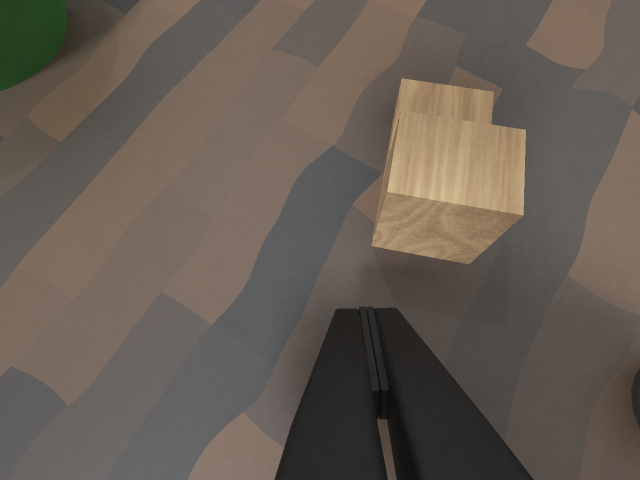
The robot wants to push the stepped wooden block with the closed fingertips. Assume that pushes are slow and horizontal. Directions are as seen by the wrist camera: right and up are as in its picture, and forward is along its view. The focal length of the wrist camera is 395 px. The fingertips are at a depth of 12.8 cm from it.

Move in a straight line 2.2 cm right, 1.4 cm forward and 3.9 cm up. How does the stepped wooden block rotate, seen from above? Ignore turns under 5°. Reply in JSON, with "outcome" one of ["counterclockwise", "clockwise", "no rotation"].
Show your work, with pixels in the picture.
The push goes from [365, 319] to [423, 202].
In the picture, it goes mostly up.
The center of mass is at [438, 174]. Projected to the push's height, it's at [447, 156].
The push's line passes through the center of mass.
Pushing up, through the center of mass, slides it with almost no turn.
Answer: {"outcome": "no rotation"}

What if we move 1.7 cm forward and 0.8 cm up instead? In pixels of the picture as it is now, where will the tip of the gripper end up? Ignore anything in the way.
[360, 288]

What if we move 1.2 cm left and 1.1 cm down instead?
[330, 353]

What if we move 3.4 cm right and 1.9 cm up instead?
[472, 260]
